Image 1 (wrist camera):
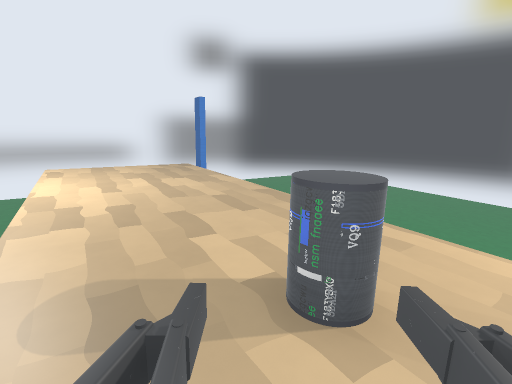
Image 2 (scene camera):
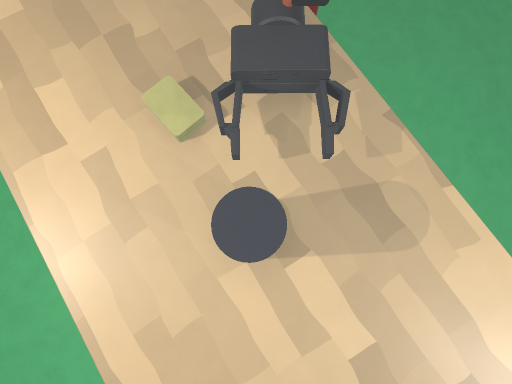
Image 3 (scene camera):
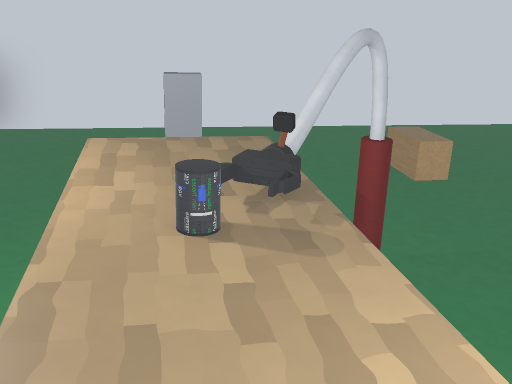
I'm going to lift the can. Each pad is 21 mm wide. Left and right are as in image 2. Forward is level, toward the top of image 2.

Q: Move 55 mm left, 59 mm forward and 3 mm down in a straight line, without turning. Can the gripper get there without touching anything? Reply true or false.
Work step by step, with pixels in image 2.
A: Path of the gripper's tip: (281, 156) to (237, 113)
Height above the table: 53 mm to 50 mm
Nothing is in the way.
Answer: true
